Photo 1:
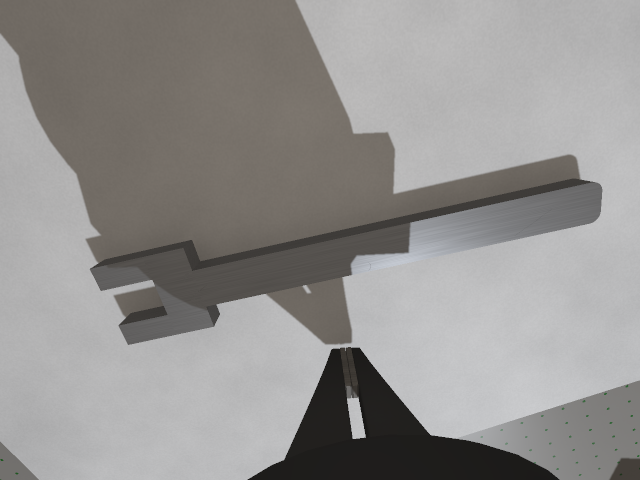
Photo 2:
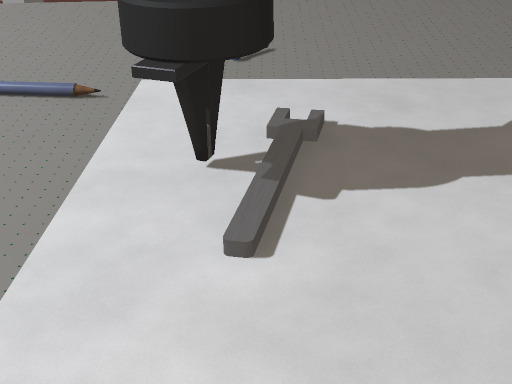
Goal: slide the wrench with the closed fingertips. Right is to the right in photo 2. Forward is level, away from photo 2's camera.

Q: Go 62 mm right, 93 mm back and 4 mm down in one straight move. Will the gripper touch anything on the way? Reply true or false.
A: true
